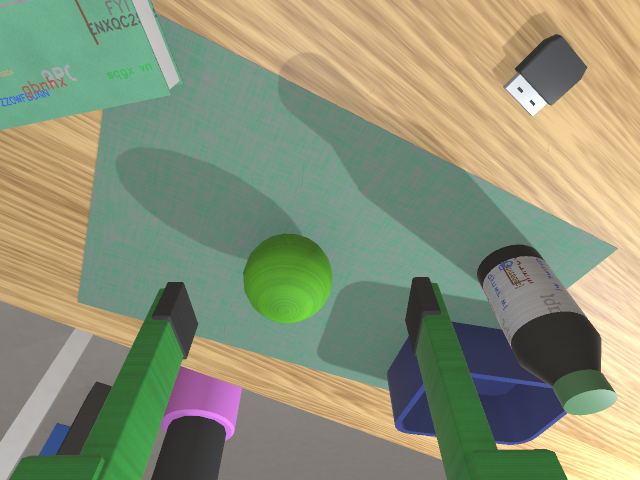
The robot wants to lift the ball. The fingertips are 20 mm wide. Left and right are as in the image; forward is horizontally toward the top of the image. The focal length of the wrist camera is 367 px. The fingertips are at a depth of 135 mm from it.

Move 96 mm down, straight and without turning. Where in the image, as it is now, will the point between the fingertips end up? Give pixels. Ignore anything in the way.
(306, 178)

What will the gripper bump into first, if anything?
Nothing

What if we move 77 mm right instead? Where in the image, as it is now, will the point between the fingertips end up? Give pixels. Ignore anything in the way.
(506, 301)

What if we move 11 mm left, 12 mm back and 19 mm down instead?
(276, 287)

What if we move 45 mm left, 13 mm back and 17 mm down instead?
(196, 292)

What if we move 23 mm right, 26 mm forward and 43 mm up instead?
(385, 362)

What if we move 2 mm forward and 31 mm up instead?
(294, 372)

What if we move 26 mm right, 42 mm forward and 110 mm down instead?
(354, 94)

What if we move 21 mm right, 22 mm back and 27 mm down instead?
(348, 290)

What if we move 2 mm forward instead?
(299, 297)
